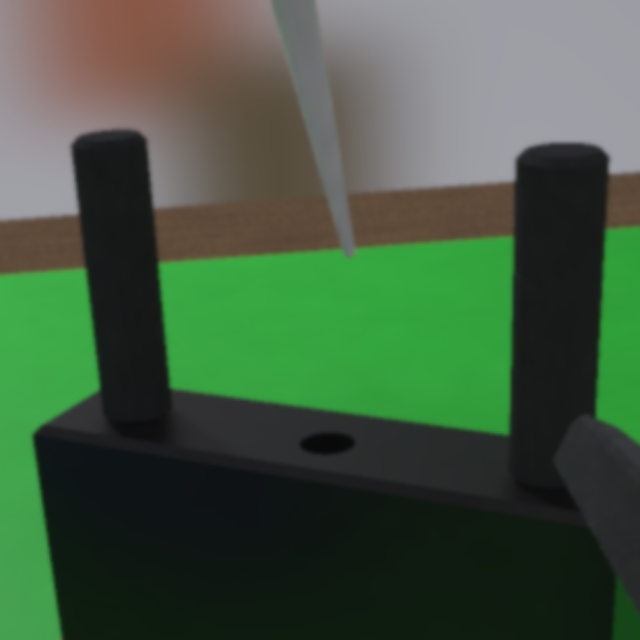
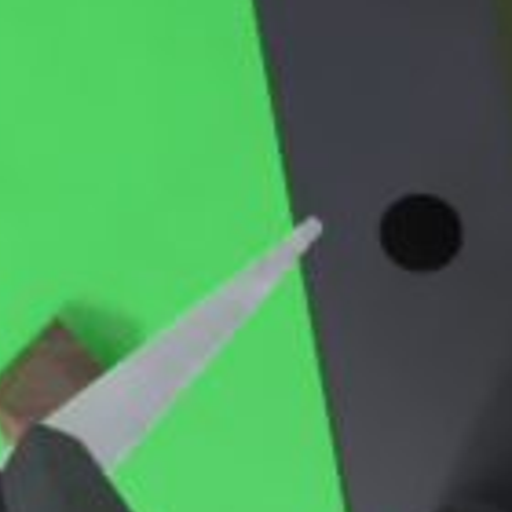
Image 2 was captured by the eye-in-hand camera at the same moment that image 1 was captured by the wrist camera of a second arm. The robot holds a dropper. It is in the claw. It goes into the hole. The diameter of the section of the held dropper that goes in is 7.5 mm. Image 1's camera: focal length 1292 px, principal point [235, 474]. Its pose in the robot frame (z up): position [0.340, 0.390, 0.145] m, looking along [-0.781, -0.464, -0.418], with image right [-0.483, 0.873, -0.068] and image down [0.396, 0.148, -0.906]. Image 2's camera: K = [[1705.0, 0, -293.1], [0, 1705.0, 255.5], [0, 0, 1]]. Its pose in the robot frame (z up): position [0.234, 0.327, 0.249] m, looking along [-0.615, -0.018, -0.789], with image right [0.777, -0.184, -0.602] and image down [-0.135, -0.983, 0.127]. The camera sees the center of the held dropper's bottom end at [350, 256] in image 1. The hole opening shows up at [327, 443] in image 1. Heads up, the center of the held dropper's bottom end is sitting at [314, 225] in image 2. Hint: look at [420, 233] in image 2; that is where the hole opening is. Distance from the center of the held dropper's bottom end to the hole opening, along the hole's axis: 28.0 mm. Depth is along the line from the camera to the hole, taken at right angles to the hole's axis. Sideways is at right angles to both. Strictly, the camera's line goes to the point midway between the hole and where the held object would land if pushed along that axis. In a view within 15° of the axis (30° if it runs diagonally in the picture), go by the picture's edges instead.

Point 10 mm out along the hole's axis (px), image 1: [324, 379]
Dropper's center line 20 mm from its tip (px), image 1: [318, 113]
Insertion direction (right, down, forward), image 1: [0.07, 0.91, 0.42]
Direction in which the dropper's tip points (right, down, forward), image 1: [0.22, 0.98, 0.01]
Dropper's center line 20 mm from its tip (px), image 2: [192, 338]
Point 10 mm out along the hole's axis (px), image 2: [392, 245]
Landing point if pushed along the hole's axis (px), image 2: [402, 194]
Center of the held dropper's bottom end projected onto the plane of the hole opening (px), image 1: [356, 444]
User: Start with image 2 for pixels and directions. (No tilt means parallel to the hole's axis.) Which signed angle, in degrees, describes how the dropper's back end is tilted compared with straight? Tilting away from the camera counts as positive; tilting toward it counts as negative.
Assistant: +21°
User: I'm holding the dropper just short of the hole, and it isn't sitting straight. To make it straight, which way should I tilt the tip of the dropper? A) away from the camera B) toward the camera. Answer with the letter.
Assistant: A
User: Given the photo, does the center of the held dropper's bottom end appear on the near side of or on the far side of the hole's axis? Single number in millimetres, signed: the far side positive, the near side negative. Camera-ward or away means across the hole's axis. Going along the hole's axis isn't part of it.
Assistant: 0.0
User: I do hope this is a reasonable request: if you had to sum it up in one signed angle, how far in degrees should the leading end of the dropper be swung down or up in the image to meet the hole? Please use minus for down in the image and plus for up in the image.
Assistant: -15°
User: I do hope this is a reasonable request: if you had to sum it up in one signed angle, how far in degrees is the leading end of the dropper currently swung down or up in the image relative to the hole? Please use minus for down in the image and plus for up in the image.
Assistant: +15°
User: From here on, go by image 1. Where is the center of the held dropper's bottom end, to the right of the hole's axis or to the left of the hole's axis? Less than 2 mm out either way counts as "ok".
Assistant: Right
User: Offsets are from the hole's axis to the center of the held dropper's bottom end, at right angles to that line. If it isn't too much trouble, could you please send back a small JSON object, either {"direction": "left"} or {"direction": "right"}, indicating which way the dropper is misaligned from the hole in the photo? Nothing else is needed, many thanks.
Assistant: {"direction": "right"}
